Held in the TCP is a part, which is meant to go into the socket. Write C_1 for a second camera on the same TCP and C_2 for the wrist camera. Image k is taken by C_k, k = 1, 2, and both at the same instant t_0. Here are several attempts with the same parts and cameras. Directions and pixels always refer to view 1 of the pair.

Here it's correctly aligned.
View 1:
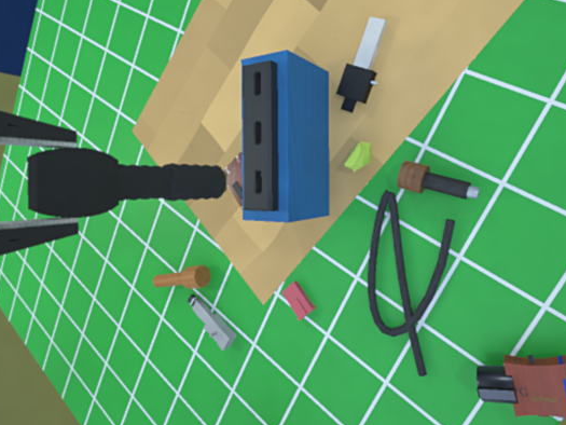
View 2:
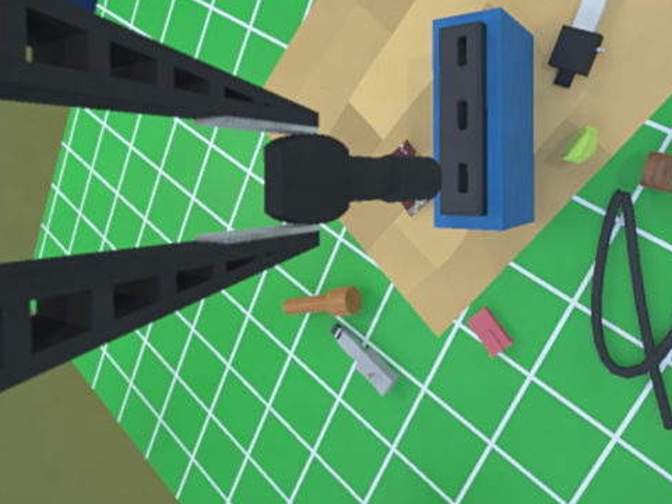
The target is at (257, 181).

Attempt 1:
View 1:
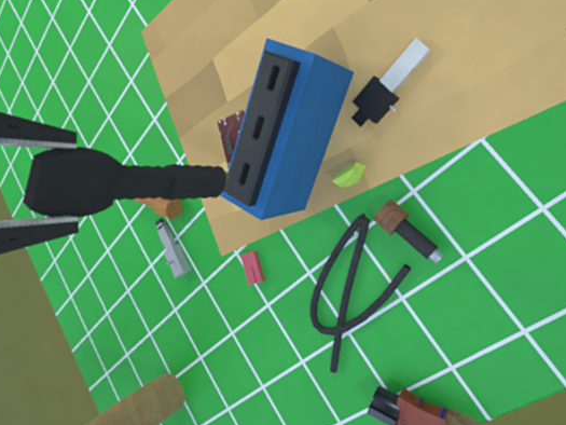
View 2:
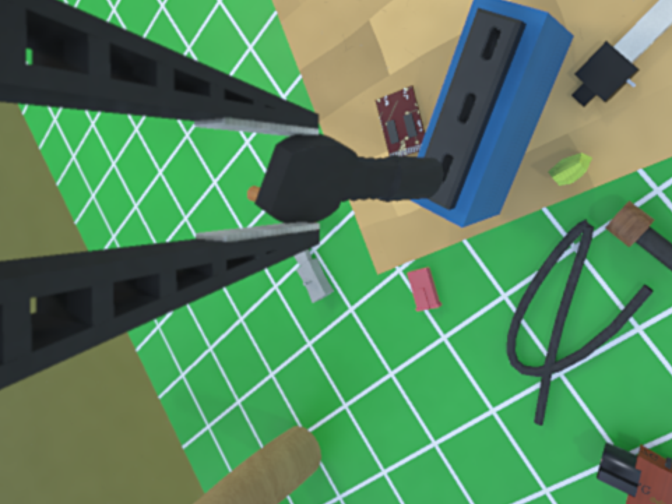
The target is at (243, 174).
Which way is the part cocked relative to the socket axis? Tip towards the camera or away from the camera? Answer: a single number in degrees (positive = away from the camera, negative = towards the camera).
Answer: 0

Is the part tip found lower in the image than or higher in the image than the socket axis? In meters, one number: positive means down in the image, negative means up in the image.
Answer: 0.004

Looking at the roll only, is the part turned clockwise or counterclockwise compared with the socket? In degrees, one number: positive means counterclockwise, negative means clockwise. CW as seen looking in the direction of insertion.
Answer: -3

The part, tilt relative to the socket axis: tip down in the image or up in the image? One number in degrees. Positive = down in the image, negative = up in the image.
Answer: 3

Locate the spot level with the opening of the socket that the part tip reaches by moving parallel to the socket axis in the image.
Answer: (254, 179)

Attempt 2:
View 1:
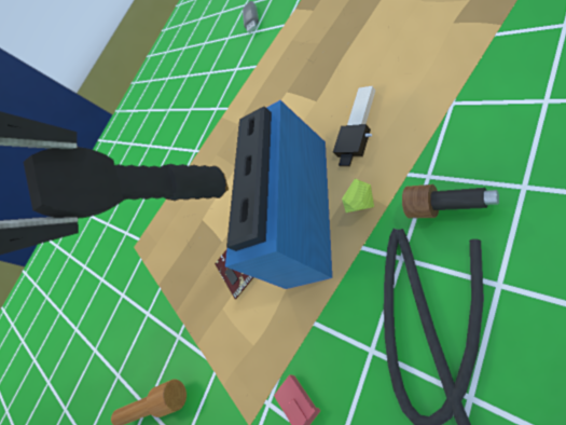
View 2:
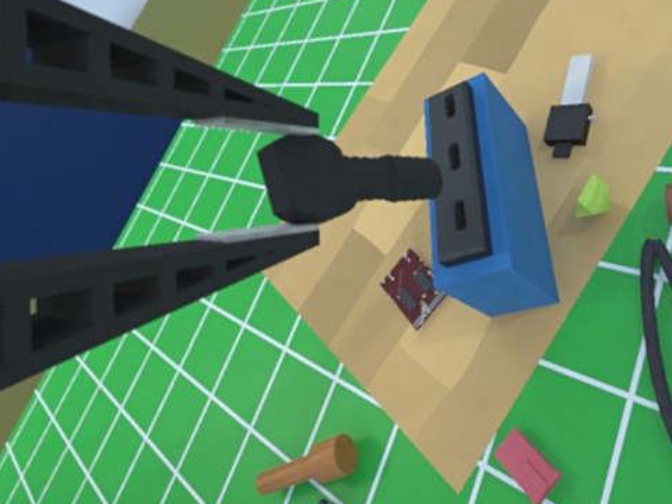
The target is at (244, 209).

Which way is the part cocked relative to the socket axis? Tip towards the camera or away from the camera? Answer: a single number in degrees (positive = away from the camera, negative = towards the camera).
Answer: 17

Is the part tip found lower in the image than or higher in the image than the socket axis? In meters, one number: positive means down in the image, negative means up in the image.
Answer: -0.008

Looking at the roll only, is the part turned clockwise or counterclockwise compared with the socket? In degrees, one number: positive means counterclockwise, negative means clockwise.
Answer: 2

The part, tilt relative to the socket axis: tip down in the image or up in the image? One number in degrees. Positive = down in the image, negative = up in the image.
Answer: -21

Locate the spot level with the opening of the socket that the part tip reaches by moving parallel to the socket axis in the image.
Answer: (240, 191)

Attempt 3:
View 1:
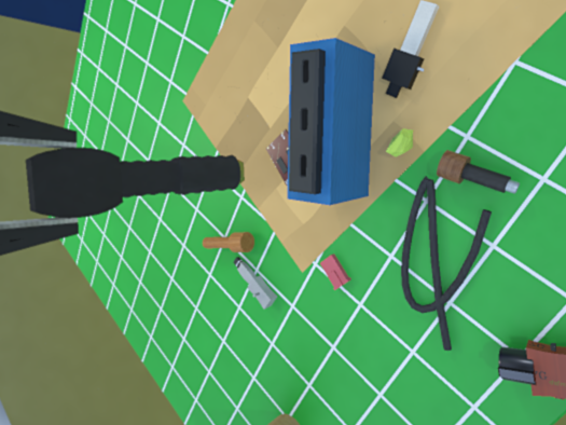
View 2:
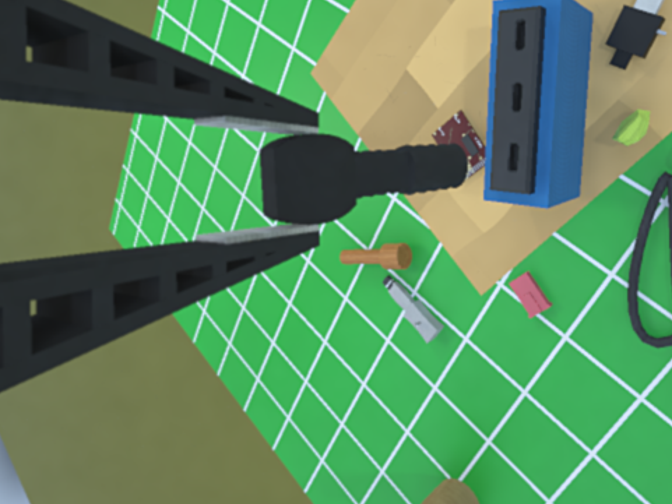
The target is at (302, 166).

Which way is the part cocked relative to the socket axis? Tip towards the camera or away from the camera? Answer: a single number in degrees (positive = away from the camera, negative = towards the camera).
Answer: -4

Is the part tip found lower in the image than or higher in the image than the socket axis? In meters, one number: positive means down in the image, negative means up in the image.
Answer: 0.001

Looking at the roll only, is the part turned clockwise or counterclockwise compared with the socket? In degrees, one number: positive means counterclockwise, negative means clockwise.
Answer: 5

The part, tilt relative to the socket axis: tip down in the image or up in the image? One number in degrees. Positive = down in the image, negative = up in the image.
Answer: 1

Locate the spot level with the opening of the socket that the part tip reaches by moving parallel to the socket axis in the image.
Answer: (306, 166)
